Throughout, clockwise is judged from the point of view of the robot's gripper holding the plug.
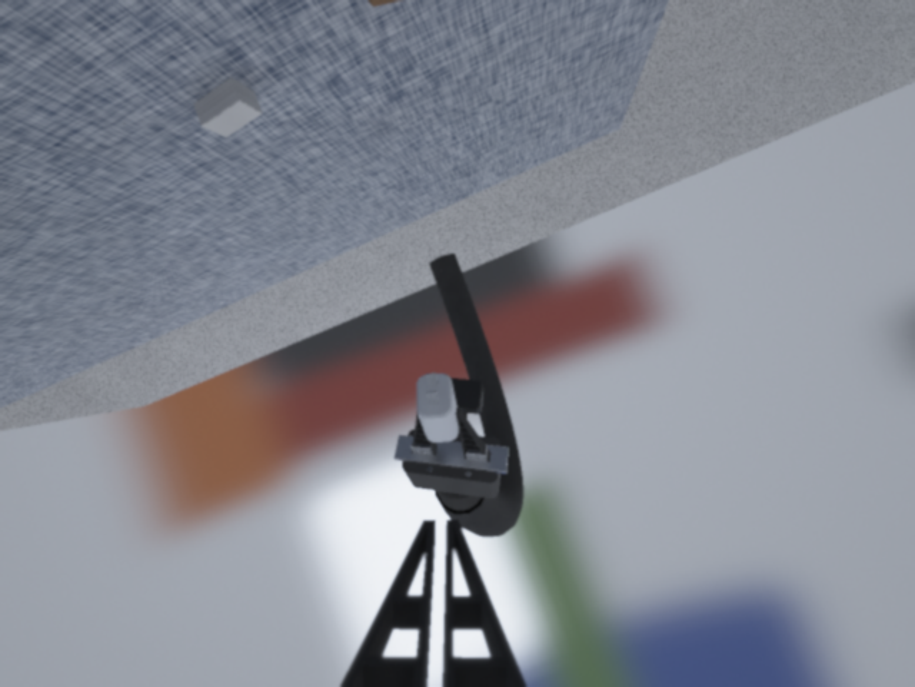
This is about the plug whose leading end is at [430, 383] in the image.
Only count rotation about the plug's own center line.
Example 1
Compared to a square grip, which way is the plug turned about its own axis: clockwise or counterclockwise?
clockwise

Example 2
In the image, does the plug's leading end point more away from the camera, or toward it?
toward
